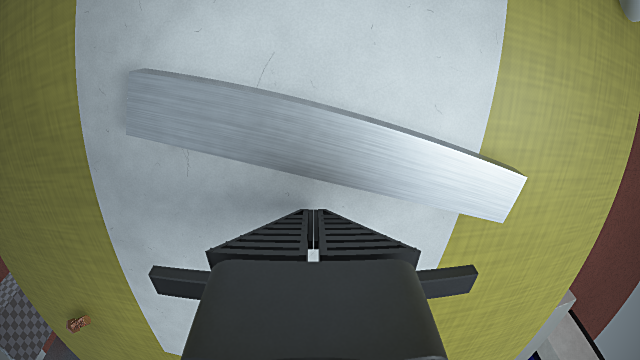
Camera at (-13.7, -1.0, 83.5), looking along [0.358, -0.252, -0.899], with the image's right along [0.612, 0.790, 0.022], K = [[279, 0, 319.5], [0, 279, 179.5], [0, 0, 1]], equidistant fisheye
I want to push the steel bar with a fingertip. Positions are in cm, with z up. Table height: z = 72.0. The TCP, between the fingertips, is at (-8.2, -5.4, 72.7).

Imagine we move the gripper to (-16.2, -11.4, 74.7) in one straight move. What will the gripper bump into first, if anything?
Nothing
